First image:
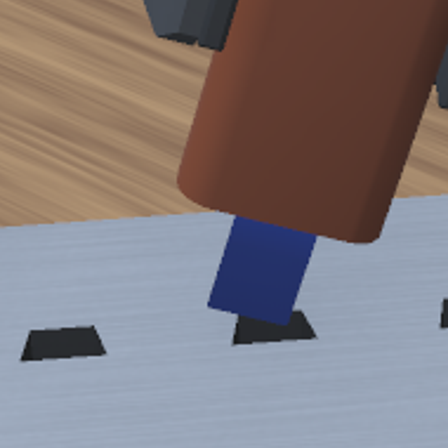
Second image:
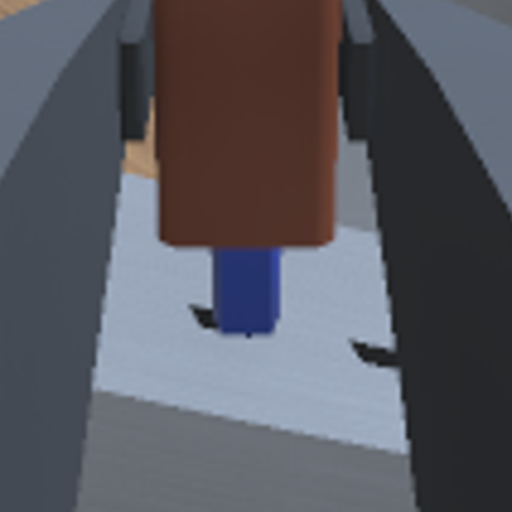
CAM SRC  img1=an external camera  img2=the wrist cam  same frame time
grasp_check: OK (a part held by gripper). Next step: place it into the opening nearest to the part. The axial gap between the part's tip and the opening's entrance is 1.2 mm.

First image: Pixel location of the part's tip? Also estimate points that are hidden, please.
x=246, y=303

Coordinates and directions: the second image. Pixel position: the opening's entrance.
x=223, y=321

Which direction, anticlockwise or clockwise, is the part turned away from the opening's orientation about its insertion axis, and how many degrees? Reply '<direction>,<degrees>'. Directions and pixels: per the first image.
clockwise,6

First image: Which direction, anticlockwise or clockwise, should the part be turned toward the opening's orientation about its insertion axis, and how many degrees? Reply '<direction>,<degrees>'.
anticlockwise,6

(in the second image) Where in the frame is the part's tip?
x=246, y=326

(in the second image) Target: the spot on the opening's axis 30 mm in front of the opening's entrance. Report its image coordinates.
x=312, y=61

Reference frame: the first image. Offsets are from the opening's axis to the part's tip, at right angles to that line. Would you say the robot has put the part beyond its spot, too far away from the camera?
Yes

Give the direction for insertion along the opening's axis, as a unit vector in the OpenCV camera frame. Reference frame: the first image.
[0.00, 0.79, 0.61]

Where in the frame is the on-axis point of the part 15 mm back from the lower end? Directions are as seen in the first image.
x=293, y=159

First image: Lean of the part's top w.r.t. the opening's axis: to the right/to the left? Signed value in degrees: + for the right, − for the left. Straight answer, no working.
17

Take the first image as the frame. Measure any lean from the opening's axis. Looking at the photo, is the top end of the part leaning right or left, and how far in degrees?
Right, 17°

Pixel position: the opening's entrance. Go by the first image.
x=272, y=326

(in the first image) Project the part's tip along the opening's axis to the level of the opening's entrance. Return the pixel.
x=247, y=314

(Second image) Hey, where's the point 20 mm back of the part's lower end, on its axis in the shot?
x=246, y=146

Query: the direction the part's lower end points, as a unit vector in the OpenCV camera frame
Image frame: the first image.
[-0.30, 0.76, 0.57]

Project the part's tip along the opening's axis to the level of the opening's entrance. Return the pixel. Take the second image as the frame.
x=243, y=336

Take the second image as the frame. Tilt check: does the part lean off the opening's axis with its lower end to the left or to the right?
right

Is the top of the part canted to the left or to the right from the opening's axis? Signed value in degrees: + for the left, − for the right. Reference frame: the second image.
17

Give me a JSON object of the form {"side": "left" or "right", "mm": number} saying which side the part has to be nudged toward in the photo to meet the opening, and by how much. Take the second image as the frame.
{"side": "left", "mm": 2.4}

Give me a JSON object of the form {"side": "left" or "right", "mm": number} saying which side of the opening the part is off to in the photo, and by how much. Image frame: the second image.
{"side": "right", "mm": 2.4}
